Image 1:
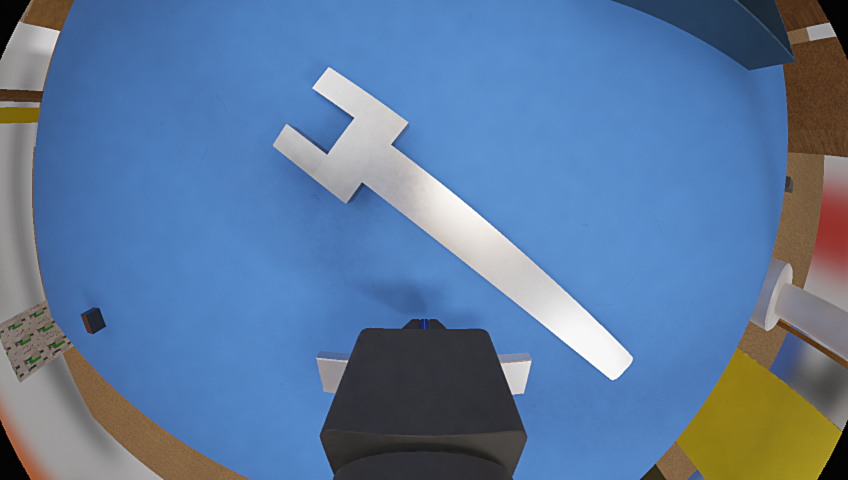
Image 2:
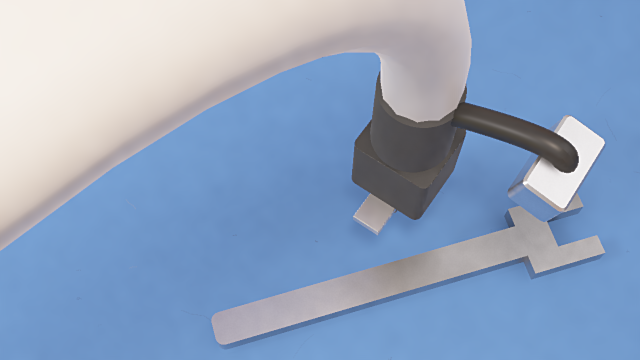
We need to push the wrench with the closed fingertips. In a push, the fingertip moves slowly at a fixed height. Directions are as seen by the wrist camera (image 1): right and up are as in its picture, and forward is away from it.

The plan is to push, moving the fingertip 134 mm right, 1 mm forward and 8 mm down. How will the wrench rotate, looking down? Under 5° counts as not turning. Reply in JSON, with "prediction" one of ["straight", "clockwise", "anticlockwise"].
{"prediction": "anticlockwise"}
